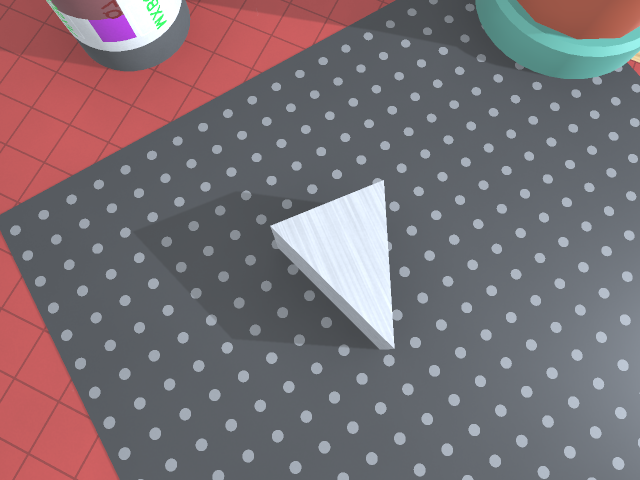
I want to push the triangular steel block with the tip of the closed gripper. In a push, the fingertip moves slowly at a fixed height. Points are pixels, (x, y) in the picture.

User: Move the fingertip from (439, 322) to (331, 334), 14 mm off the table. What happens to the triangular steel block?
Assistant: It slides, and turns clockwise by about 45° (seen from above).
